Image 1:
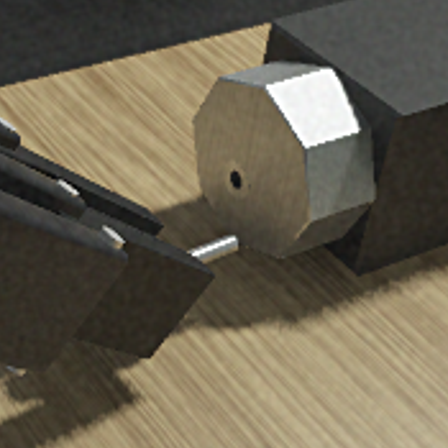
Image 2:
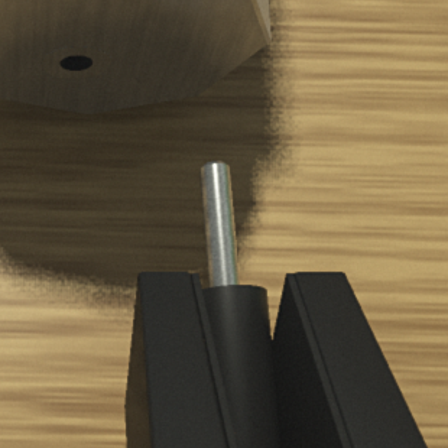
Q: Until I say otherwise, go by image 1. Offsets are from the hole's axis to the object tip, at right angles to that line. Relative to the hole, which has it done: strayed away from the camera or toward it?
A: toward

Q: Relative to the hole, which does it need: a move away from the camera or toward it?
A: away

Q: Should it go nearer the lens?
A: No

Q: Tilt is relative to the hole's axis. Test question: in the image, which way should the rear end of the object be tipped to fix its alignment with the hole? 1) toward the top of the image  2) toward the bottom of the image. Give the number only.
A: 1

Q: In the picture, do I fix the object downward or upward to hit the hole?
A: Fix it upward in the picture.

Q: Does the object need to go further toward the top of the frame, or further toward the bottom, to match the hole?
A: Further toward the top
